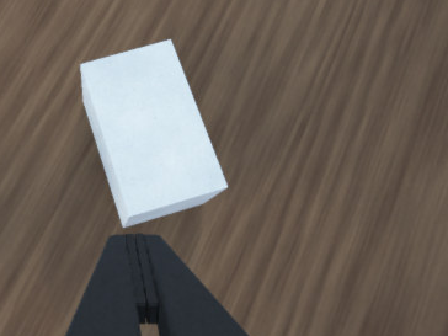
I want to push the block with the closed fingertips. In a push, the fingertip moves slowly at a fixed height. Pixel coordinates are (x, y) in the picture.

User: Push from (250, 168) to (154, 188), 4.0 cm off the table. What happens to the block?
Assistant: It slides, and turns clockwise by about 35° (seen from above).
